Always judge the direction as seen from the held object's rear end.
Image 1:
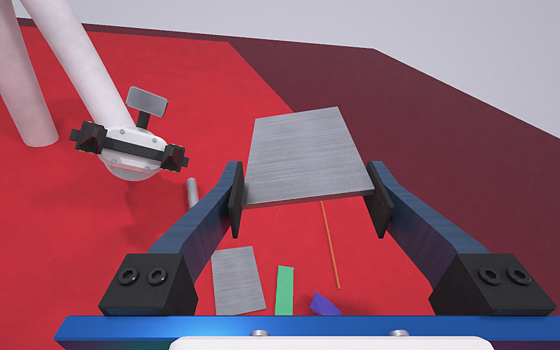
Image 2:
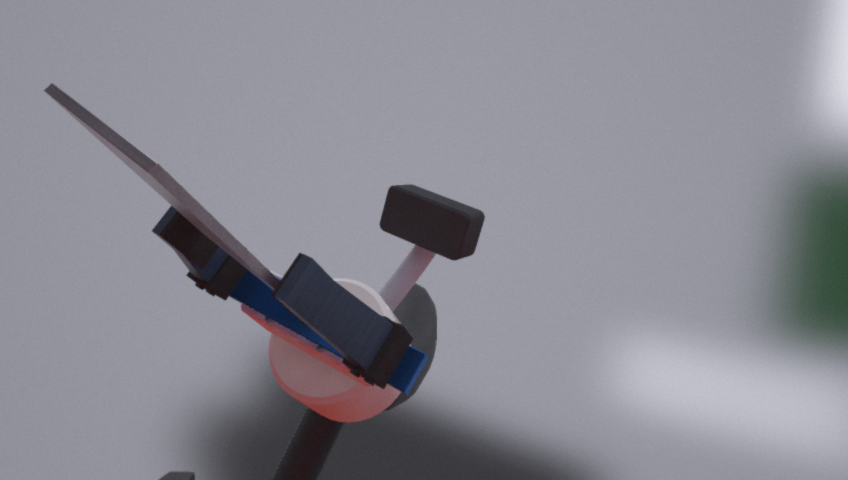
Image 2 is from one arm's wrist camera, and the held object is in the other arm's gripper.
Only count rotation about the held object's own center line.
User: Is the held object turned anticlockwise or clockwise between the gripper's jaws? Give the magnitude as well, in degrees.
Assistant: 9.1° anticlockwise
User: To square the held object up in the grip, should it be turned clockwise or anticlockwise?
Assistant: Clockwise
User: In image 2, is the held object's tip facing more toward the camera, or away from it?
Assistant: Toward
